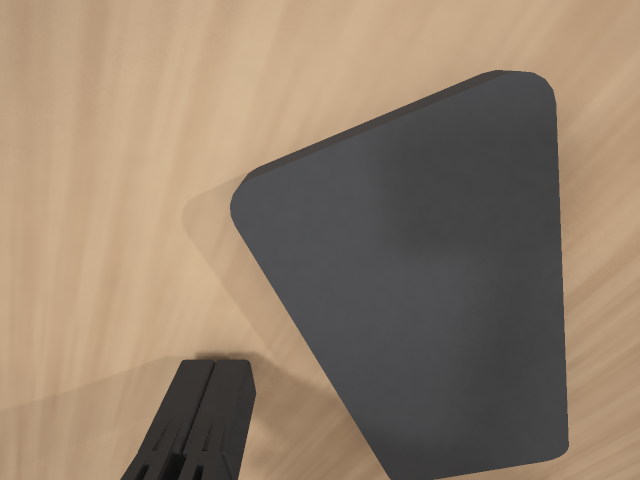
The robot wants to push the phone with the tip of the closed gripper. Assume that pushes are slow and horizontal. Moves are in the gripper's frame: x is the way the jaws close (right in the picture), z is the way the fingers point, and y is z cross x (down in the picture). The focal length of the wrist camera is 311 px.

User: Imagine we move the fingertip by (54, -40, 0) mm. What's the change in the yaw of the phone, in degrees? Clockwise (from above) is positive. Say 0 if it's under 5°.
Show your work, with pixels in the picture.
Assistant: The push goes from (220, 377) to (396, 280).
In the picture, it goes mostly right.
The center of mass is at (436, 349).
The push's line passes above the center of mass.
Pushing right, above the center of mass, turns it clockwise.
Answer: 29
